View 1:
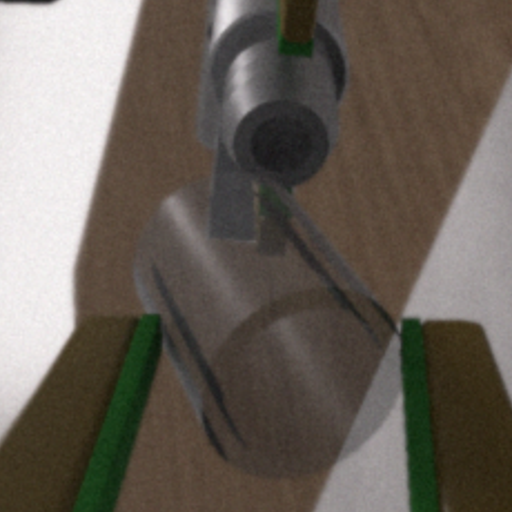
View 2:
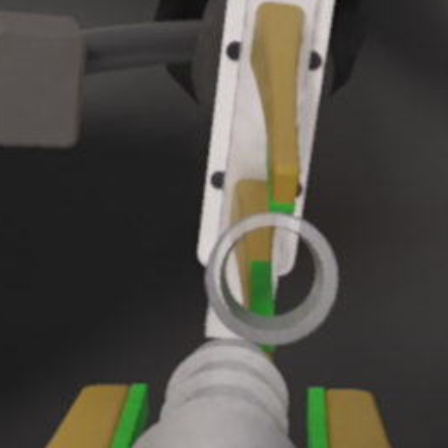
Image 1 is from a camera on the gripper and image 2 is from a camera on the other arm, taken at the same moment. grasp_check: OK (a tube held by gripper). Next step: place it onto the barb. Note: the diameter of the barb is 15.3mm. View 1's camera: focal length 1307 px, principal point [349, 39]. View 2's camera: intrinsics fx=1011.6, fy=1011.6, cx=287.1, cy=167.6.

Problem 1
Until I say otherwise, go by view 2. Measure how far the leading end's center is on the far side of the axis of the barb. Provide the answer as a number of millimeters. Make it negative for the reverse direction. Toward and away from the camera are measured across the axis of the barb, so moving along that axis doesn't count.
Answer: -6.5

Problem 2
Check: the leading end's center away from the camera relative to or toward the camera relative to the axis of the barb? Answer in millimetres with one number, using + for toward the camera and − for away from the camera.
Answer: +6.5

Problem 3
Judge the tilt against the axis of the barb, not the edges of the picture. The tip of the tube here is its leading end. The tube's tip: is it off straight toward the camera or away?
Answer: Toward, by 18.5°.

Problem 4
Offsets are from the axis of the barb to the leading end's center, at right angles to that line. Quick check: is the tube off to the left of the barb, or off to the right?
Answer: It's off to the right.

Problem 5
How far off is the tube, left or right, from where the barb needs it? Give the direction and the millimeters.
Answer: 4.4 mm right
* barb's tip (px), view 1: [281, 144]
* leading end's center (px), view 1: [222, 254]
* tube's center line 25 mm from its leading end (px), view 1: [300, 376]
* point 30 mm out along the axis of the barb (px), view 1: [284, 257]
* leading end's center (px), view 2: [271, 278]
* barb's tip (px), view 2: [230, 379]
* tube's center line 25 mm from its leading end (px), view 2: [271, 271]
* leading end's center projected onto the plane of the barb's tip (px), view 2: [268, 337]
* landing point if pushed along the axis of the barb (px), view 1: [227, 176]
